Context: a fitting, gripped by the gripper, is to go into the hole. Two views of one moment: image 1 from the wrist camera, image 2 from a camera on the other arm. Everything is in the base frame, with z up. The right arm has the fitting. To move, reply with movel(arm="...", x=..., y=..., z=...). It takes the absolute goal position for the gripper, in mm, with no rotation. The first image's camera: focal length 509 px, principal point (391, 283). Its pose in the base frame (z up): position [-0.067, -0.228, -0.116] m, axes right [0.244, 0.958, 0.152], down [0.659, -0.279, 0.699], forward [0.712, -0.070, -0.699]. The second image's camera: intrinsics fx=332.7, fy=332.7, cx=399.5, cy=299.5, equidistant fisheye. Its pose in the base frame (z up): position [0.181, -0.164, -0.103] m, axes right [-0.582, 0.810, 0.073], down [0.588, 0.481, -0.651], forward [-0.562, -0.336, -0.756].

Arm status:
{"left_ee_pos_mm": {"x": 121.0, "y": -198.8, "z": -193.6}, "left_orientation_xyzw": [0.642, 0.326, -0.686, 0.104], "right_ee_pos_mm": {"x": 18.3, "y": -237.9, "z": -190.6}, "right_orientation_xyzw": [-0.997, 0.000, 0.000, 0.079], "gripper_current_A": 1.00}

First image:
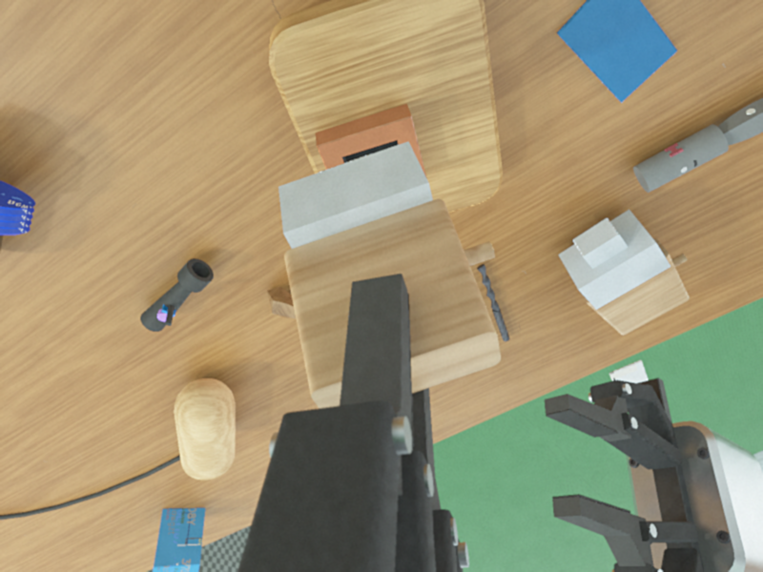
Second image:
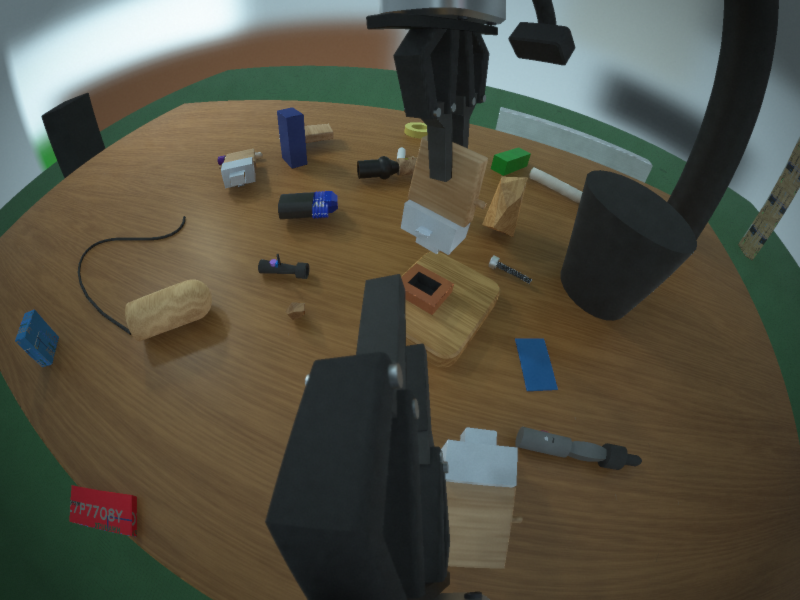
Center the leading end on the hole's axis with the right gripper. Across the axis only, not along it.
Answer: movel(arm="right", x=31.6, y=-230.7, z=-190.6)

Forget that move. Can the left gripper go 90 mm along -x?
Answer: movel(arm="left", x=31.0, y=-198.8, z=-193.6)
